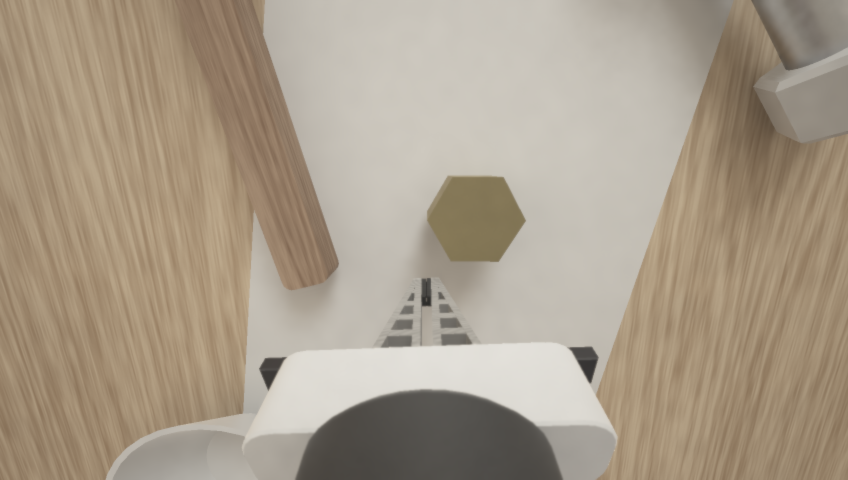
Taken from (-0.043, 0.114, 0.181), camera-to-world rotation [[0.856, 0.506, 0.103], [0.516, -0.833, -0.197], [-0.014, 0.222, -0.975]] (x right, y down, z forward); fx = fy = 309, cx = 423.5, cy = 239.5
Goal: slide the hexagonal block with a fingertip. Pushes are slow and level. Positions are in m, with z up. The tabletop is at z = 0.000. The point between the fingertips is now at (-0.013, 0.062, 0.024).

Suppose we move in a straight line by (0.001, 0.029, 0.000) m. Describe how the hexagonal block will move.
It slides along with almost no turn.

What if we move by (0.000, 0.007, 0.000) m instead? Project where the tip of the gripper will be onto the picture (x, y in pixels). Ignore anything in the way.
(432, 273)

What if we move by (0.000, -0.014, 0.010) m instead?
(411, 312)
